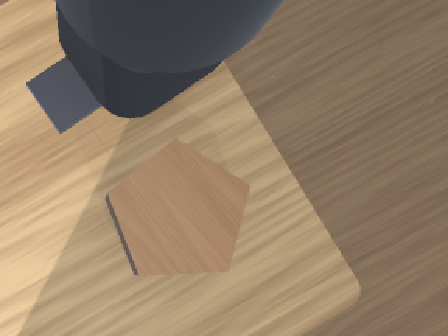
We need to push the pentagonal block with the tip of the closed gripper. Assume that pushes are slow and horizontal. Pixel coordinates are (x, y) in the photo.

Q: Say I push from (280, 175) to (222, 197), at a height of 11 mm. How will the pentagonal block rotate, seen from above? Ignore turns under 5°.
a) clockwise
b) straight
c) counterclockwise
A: b
